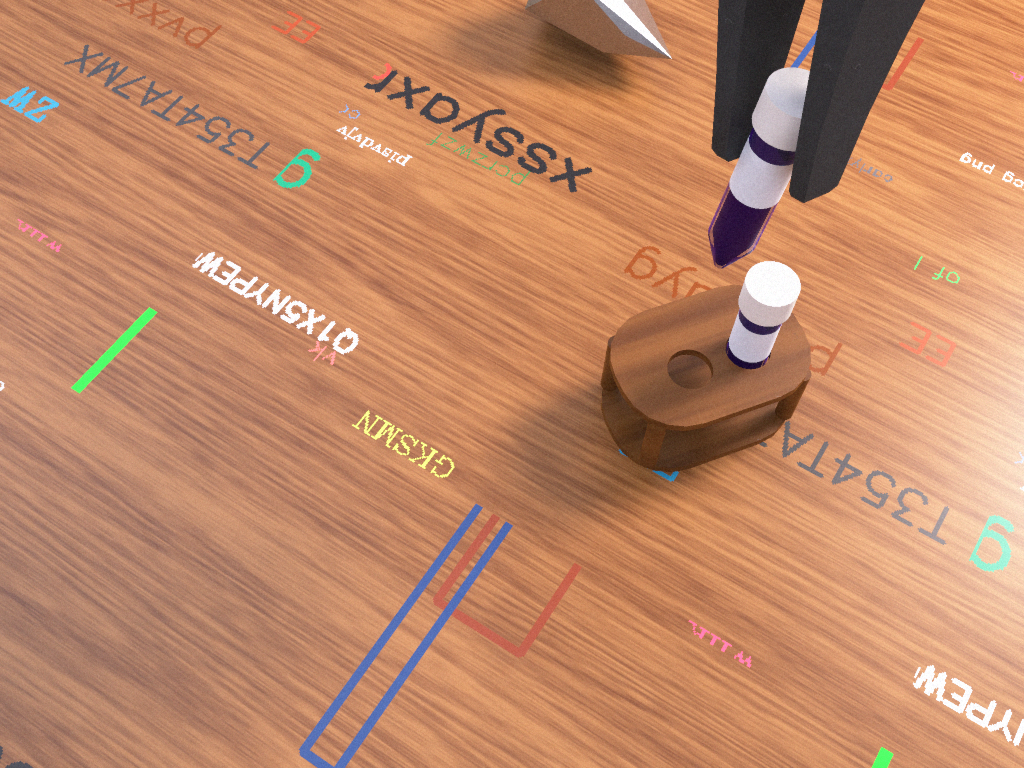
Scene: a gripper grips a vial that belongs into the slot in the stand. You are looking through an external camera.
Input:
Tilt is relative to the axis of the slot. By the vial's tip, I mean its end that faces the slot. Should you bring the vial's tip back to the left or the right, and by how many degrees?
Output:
The right, 5°
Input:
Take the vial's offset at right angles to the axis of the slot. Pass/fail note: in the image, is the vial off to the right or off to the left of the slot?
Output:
Off to the left
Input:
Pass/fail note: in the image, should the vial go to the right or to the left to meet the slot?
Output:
To the right
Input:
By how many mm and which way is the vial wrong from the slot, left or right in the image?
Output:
1 mm left
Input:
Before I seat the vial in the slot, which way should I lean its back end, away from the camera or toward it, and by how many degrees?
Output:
Toward the camera, by 3 degrees.
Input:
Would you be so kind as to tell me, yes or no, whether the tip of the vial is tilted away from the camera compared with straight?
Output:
No
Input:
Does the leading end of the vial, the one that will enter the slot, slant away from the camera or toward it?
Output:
toward
